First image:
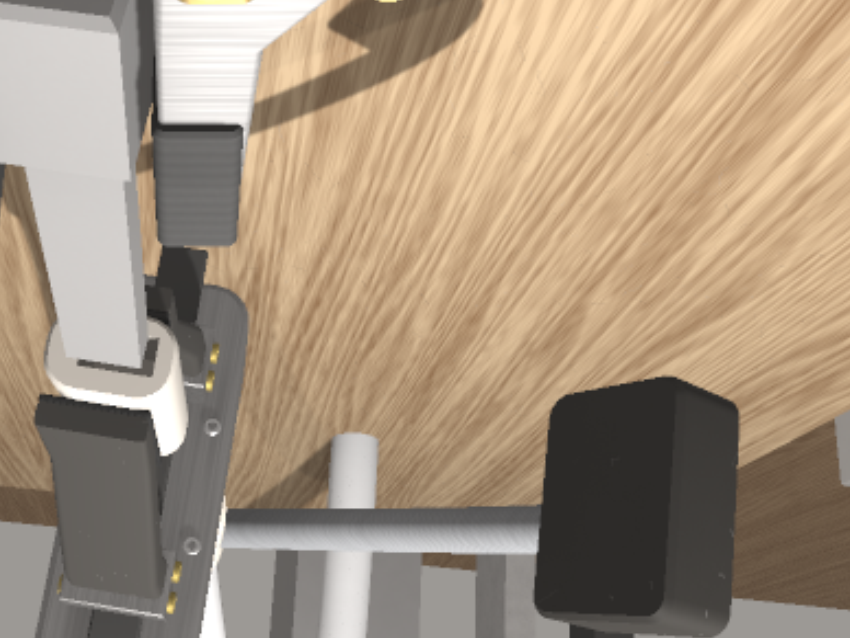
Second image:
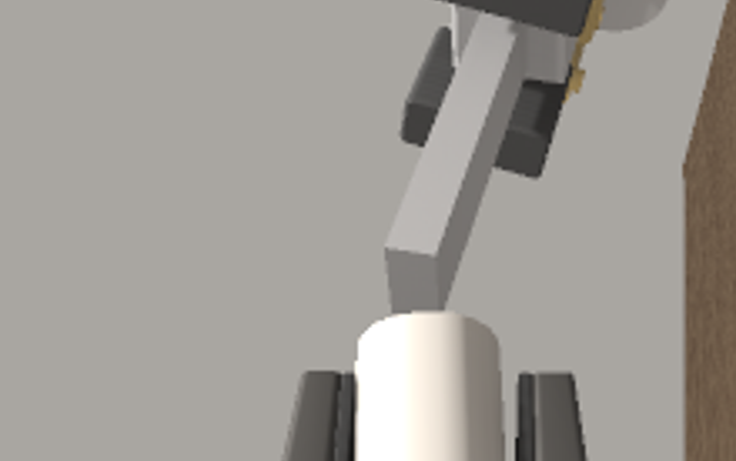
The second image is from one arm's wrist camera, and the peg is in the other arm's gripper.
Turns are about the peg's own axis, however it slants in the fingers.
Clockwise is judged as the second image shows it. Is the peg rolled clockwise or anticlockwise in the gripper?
Anticlockwise
